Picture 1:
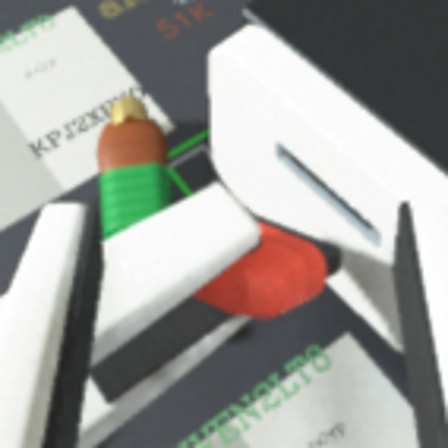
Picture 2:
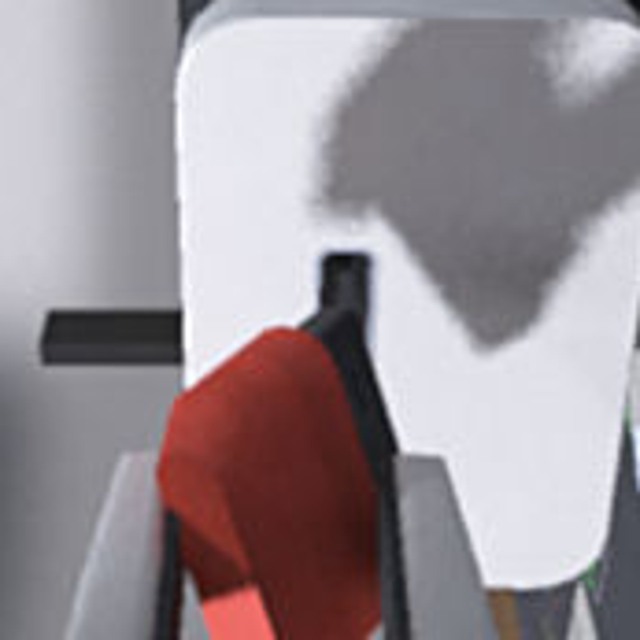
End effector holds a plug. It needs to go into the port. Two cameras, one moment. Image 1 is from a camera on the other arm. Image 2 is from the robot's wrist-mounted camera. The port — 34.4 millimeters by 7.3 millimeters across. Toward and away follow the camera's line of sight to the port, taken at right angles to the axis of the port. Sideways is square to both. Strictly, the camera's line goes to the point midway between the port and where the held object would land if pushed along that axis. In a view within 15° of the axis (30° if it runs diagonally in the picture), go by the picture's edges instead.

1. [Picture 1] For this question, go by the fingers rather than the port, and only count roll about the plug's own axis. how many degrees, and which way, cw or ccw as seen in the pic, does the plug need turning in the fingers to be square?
21° cw
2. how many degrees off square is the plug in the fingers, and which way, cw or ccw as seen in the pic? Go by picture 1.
21° ccw
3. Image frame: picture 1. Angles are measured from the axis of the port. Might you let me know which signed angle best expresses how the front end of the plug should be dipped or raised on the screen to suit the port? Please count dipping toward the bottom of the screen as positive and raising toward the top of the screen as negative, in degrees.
-11°
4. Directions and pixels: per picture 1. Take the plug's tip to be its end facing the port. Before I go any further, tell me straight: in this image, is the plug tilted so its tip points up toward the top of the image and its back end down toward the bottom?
No
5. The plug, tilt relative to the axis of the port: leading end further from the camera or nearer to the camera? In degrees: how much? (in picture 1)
Further, 33°
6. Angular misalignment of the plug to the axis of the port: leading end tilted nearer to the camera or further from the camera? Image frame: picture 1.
Further
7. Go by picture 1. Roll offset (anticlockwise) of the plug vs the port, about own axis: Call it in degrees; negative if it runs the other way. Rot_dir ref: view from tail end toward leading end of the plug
22
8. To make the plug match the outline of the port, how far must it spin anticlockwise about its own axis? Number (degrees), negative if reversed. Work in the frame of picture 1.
-22
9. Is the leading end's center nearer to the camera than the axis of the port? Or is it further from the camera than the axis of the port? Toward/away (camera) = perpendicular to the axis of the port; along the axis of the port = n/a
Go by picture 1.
Further
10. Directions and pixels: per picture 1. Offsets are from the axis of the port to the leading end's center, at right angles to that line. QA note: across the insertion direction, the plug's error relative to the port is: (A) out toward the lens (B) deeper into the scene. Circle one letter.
B
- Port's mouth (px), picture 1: (325,192)
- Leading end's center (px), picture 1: (280,237)
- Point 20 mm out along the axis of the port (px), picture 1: (265,243)
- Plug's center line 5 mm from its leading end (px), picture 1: (268,242)
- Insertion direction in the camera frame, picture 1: [0.74, -0.48, 0.47]
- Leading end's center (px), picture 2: (372,426)
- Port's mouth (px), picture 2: (343,358)
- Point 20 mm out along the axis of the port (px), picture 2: (350,450)
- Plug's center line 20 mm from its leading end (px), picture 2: (285,512)
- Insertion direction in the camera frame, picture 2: [0.01, -0.43, 0.90]
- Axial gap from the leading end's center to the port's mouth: 15 mm
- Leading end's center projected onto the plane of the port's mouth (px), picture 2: (366,357)
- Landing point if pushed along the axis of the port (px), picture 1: (325,199)
